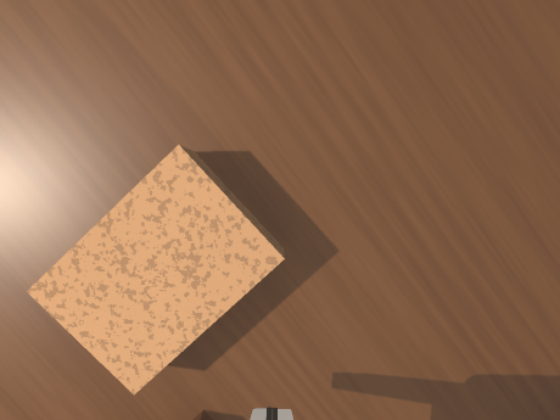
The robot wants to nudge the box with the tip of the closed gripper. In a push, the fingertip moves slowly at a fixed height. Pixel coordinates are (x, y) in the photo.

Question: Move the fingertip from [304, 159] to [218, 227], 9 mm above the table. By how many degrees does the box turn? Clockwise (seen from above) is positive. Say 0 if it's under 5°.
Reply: 0
